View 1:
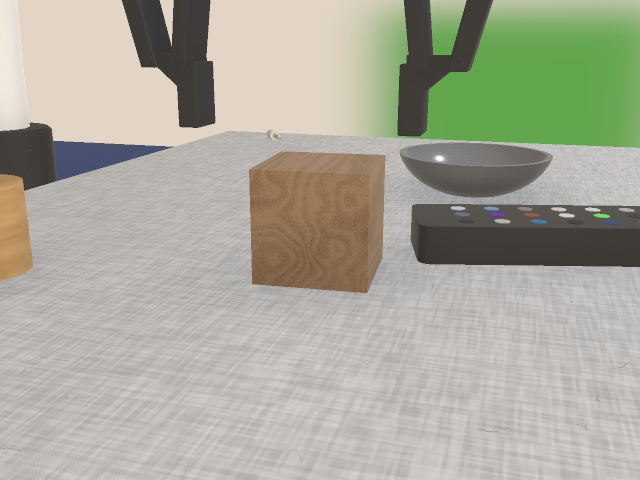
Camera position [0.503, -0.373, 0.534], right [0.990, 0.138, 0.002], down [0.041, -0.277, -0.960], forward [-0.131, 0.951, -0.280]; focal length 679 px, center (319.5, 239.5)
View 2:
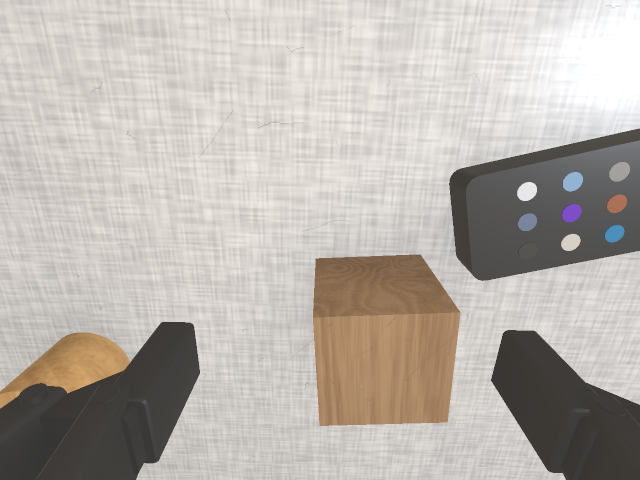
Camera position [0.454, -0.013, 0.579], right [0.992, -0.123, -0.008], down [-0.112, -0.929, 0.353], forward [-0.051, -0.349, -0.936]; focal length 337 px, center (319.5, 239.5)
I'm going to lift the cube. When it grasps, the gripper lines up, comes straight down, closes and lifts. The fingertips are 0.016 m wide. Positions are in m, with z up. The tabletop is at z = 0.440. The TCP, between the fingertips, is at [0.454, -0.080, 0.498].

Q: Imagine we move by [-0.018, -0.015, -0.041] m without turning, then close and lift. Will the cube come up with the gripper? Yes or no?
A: No
